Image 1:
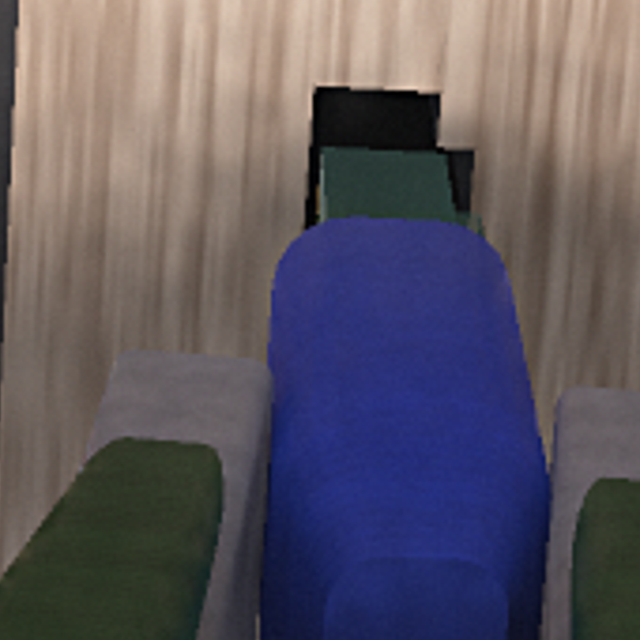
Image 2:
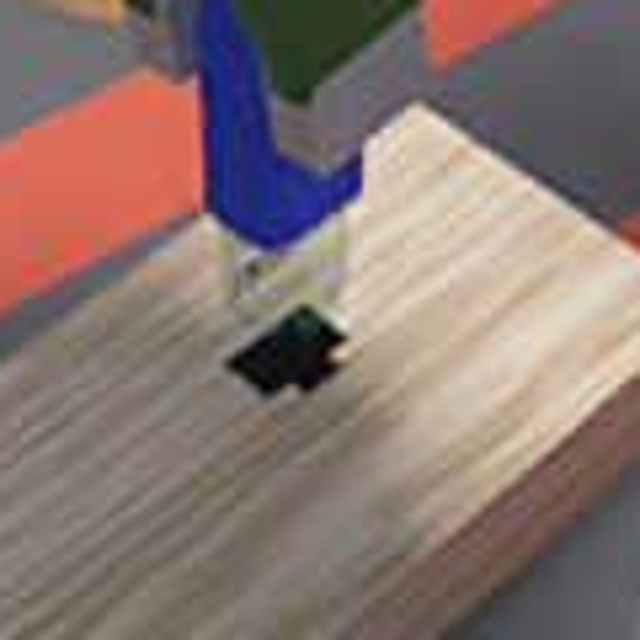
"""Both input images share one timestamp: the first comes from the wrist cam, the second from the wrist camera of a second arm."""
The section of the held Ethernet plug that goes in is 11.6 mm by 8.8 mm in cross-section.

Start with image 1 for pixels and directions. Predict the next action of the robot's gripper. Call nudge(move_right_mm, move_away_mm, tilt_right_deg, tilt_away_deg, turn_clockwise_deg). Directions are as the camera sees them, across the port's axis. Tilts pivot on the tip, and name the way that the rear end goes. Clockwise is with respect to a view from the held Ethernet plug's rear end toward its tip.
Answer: nudge(0.0, 0.0, 0, 0, 0)
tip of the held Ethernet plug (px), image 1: [375, 250]
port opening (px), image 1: [370, 190]
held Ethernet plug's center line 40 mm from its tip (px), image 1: [406, 600]
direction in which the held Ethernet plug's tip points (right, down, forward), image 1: [-0.08, -0.23, 0.97]
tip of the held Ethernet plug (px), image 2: [285, 294]
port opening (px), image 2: [286, 350]
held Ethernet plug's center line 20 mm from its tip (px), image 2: [284, 159]
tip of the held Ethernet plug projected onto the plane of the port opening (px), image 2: [286, 351]
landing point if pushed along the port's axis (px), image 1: [370, 190]
